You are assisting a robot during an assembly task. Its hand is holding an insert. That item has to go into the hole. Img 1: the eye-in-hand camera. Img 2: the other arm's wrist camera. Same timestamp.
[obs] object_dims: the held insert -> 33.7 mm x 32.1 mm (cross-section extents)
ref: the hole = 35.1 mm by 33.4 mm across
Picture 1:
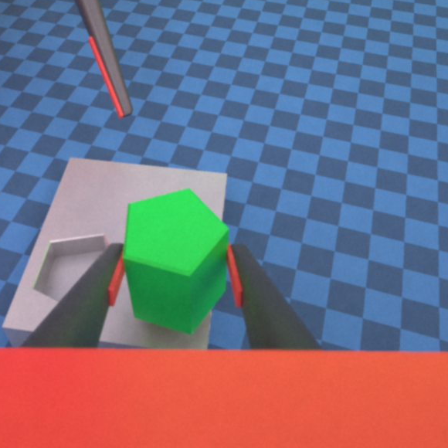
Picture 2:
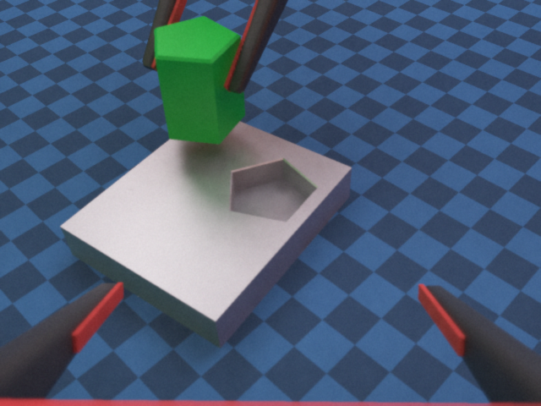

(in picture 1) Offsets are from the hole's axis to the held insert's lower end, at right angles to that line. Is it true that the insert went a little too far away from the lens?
No
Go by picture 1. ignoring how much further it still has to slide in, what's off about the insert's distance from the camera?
it's too close
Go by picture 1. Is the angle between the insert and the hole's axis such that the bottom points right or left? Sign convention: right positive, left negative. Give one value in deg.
1
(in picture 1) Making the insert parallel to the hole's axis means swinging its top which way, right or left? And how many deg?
1° right
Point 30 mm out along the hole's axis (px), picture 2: (266, 127)
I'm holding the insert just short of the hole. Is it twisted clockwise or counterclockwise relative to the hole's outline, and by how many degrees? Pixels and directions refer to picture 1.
Counterclockwise, 8 degrees.
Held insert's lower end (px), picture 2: (203, 121)
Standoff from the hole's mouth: 9 mm
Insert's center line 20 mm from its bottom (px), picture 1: (173, 261)
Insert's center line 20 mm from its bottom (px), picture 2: (198, 81)
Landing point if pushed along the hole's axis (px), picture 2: (205, 139)
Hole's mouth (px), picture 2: (269, 188)
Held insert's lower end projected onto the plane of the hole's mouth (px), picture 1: (176, 305)
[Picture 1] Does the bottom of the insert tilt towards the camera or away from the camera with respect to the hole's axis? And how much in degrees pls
0°
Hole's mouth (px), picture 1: (78, 268)
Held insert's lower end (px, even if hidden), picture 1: (176, 292)
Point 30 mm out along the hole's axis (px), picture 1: (65, 222)
